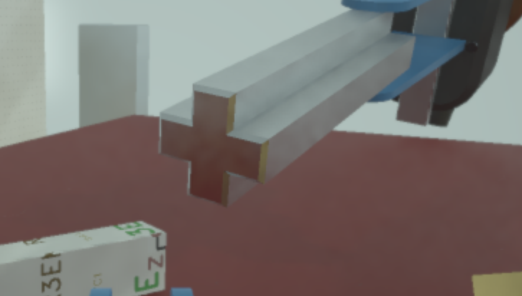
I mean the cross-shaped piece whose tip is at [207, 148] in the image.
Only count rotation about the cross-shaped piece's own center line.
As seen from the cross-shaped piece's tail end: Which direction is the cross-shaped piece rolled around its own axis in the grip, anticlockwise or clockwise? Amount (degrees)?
0°
